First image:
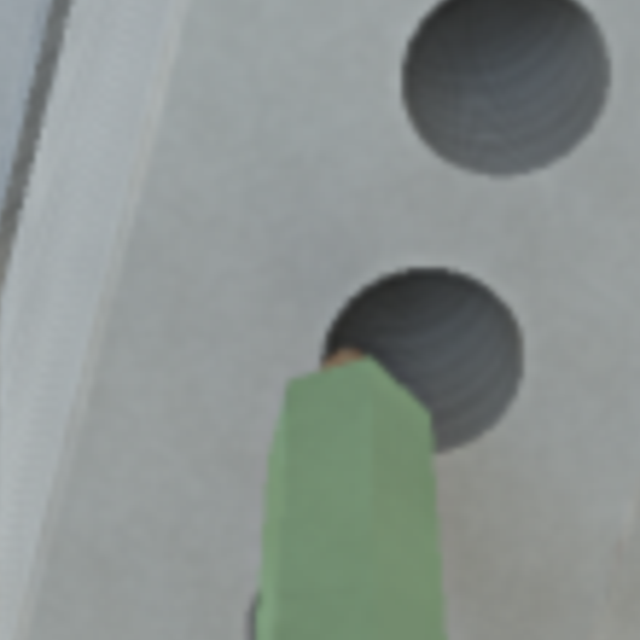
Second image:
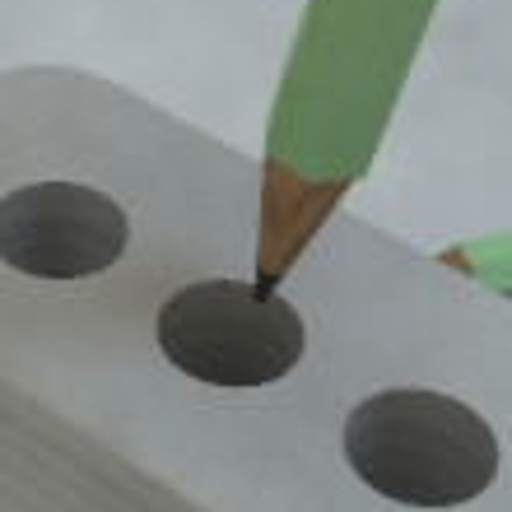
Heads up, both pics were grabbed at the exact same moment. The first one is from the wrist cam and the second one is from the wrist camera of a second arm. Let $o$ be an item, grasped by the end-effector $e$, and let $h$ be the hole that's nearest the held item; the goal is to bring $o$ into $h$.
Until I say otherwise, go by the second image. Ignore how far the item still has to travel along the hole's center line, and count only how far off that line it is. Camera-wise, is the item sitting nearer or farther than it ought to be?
farther
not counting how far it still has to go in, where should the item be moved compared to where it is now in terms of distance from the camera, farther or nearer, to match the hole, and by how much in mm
nearer, 3.9 mm
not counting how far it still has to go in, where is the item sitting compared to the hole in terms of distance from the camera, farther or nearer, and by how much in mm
farther, 3.9 mm
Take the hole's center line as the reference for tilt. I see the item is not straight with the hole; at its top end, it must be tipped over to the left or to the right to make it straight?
It must be tipped to the left.
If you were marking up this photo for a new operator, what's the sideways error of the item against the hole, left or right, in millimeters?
Right, 1.8 mm
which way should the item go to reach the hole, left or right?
left
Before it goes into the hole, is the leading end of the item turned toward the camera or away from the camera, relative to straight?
toward
